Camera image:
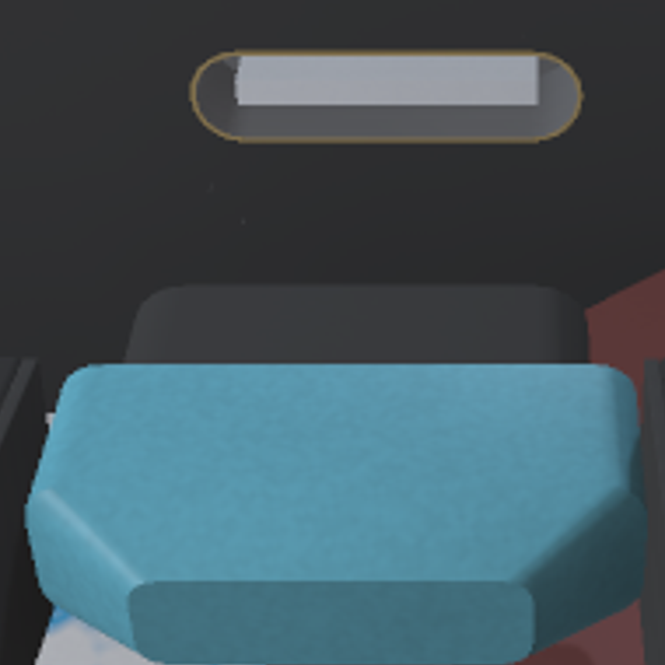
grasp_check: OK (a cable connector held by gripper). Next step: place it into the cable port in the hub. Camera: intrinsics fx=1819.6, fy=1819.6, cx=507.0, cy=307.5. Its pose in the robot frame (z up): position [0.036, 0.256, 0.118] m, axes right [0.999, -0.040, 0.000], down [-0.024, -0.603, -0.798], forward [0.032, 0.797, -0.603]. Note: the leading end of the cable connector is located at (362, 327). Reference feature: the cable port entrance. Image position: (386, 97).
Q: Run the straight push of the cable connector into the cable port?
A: Yes. It's lined up and straight, so guide it straight in.
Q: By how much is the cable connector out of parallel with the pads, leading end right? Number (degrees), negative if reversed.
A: 0
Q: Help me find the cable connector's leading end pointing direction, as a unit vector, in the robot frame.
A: [0.04, 1.00, 0.00]
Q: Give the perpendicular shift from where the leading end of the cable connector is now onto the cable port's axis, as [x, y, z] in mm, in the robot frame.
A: [0.1, 0.0, 0.1]
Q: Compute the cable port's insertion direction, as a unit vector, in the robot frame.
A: [0.04, 1.00, 0.00]
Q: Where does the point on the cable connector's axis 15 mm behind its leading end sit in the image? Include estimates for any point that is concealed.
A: (348, 466)
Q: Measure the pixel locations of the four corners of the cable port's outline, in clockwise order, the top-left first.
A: (193, 55), (575, 55), (573, 137), (203, 137)
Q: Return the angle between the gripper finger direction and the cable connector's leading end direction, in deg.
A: 8
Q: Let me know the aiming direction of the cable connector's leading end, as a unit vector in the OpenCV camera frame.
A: [0.00, -0.60, 0.80]
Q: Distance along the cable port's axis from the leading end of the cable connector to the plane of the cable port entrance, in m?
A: 0.0327 m
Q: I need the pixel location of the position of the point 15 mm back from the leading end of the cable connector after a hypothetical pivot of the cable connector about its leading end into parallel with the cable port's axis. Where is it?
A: (348, 466)
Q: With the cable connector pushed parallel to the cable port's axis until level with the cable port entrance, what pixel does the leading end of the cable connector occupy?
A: (386, 98)
